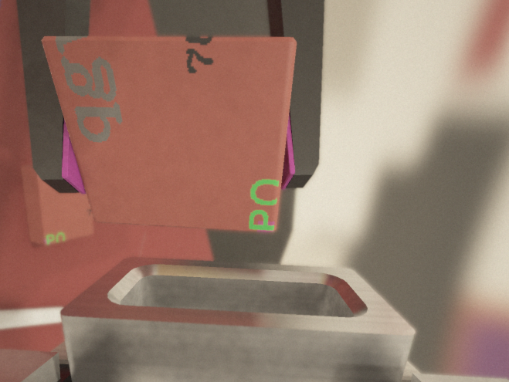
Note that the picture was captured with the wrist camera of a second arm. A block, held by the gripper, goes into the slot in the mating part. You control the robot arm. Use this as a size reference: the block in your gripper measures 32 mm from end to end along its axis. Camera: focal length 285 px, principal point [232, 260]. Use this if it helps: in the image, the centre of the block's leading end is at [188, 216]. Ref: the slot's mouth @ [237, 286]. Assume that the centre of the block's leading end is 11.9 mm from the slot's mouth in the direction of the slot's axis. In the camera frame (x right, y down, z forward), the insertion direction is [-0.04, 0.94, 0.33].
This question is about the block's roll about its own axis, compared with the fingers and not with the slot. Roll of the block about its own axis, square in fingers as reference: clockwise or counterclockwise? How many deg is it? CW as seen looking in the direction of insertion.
11 degrees clockwise
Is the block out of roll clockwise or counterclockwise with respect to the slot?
clockwise
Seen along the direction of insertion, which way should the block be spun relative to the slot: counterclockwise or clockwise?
It should be spun counterclockwise.
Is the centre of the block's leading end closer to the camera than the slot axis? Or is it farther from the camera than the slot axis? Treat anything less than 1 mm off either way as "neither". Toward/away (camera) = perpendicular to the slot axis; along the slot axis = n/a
farther
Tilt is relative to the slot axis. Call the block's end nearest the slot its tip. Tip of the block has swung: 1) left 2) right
2
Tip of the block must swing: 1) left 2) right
1
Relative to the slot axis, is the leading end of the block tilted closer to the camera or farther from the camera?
farther
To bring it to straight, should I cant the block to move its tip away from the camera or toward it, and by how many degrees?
Tip toward the camera, 15°
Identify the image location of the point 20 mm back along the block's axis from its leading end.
[180, 121]
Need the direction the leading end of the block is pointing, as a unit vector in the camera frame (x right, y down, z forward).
[-0.01, 0.83, 0.56]
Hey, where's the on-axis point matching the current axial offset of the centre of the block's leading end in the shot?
[240, 229]
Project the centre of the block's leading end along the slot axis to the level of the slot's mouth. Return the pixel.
[188, 264]
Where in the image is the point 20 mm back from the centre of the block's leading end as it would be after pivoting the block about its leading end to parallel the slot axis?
[187, 120]
